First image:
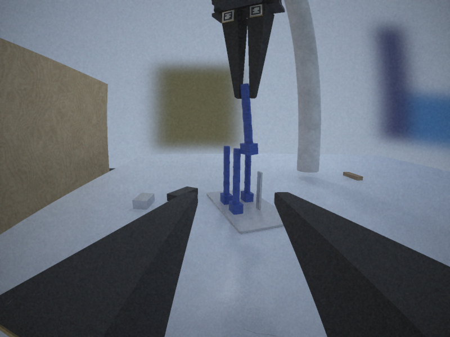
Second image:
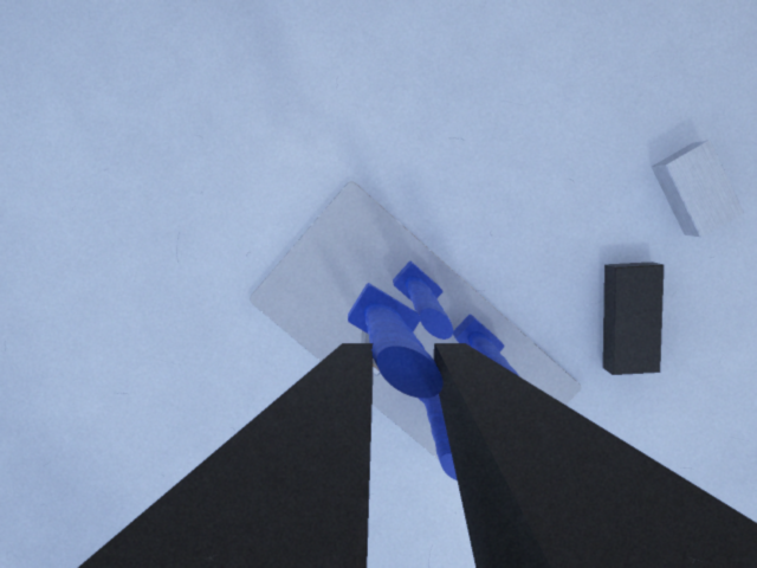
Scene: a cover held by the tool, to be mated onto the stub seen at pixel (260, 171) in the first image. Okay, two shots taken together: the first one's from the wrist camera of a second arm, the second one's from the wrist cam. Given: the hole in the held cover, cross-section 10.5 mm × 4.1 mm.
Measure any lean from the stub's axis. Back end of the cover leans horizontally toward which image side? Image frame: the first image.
Left

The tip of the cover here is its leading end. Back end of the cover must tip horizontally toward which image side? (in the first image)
Right

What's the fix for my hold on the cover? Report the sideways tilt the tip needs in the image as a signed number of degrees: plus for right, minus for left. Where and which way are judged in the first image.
-4°

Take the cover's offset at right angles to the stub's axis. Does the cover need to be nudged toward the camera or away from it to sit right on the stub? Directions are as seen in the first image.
Away from it

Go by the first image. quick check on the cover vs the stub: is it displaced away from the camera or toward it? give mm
toward the camera, 23.4 mm

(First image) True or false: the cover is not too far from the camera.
True

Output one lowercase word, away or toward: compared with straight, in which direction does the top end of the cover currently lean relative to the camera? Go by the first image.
toward

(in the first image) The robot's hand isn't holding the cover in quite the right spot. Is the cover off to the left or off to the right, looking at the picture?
It's off to the left.

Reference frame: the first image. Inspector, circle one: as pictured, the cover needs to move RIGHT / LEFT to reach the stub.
Right
